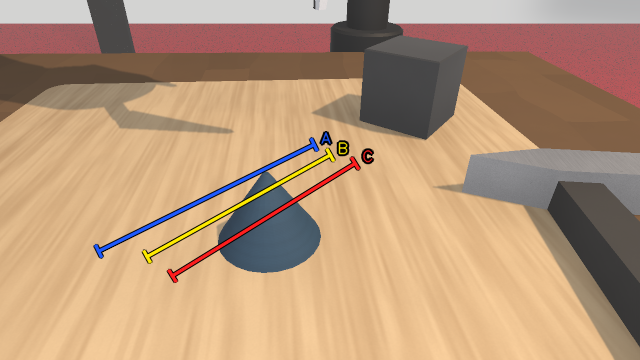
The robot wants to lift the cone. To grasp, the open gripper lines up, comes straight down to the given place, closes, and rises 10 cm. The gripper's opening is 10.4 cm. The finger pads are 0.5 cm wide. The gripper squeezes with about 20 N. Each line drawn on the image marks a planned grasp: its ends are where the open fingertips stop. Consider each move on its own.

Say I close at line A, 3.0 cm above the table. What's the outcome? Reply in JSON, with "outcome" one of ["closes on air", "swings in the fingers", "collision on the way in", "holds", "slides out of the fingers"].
{"outcome": "closes on air"}

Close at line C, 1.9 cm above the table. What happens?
It slips out of the fingers as they lift.
